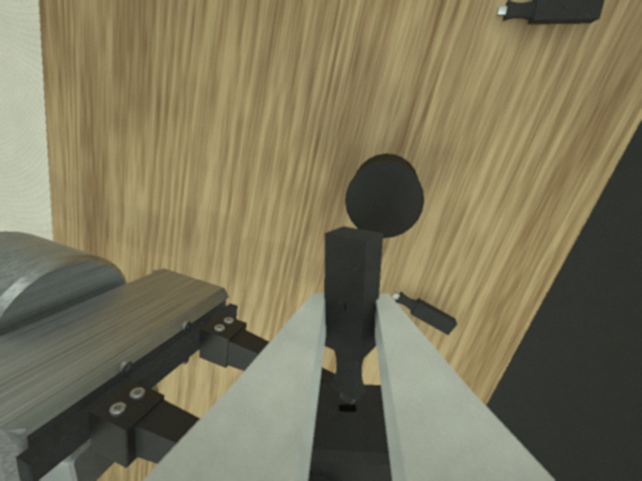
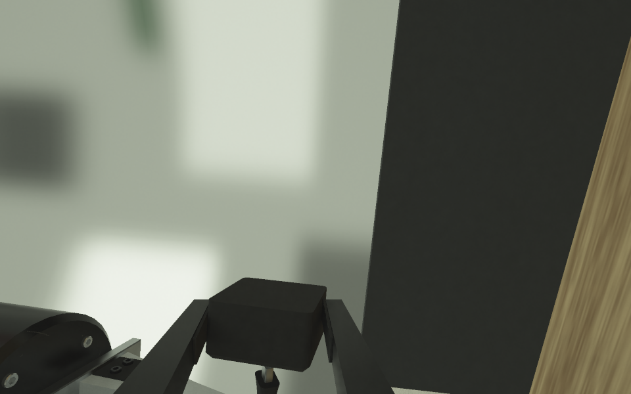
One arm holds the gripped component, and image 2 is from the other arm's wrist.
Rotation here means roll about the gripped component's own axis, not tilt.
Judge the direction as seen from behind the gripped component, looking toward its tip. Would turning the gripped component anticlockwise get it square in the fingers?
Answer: Yes
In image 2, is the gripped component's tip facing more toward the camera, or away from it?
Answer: Toward
